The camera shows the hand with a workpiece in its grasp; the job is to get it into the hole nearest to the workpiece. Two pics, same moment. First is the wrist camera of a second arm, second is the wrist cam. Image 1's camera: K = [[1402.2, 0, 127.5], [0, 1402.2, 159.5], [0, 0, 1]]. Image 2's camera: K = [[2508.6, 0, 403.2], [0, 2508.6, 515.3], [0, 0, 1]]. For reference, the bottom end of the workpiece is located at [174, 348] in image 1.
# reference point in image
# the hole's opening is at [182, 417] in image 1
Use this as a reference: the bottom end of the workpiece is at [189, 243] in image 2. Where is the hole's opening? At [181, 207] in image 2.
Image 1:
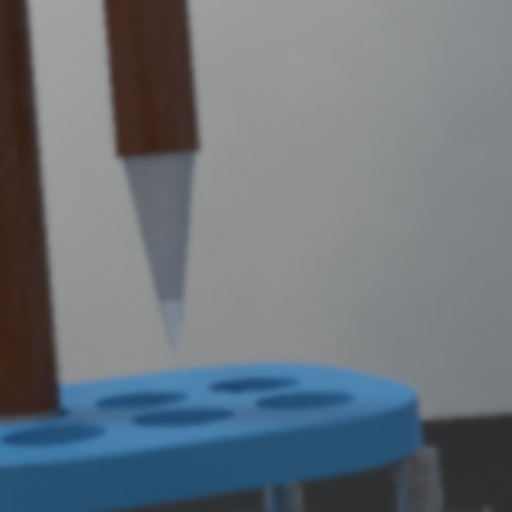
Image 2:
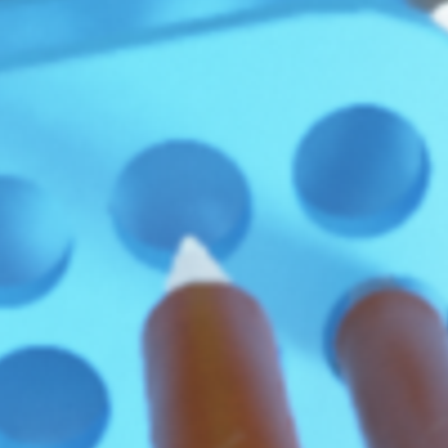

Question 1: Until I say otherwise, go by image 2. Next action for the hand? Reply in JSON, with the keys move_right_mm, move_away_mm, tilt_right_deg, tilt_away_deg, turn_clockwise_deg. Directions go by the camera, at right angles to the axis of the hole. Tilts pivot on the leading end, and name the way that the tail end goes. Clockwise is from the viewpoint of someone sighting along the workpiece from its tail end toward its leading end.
{"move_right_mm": -0.1, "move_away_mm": -0.5, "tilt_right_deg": 0, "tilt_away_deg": 0, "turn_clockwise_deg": 0}
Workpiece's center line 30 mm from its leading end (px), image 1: [153, 92]
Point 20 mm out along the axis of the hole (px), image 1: [168, 245]
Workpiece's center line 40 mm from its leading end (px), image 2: [222, 435]
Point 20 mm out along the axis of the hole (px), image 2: [195, 287]
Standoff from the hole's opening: 8.0 mm
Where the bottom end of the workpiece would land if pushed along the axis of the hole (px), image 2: [184, 213]
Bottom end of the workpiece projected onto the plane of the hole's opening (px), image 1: [180, 416]
